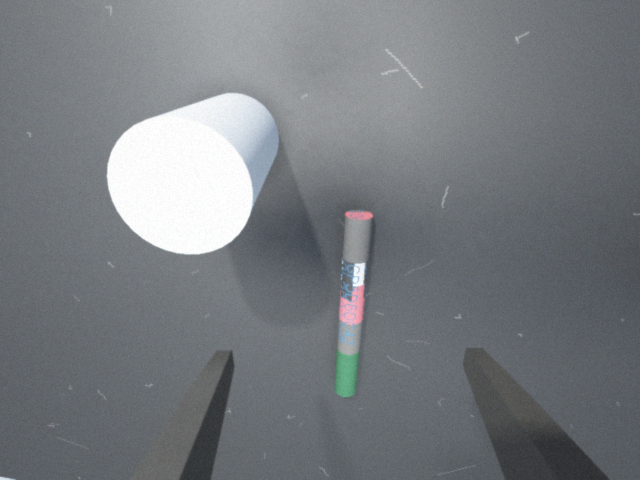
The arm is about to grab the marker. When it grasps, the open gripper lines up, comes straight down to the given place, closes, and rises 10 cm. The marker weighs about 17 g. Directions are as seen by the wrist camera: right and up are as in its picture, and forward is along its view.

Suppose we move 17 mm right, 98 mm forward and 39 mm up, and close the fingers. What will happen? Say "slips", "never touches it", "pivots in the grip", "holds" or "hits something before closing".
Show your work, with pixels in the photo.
Open fingertips: (296, 245) and (430, 244)
Their height above the table: 5 mm
Way in: clear.
The fingers overlap it by 11 mm from their tips.
Width at the pads: 16 mm
Once gripped, the pads press on it about 5° from head-on.
Weight: about 17 g
Center of mass: (351, 312), 49 mm horizontally from the middle of where it's gripped
The pads can hold that.
Answer: holds
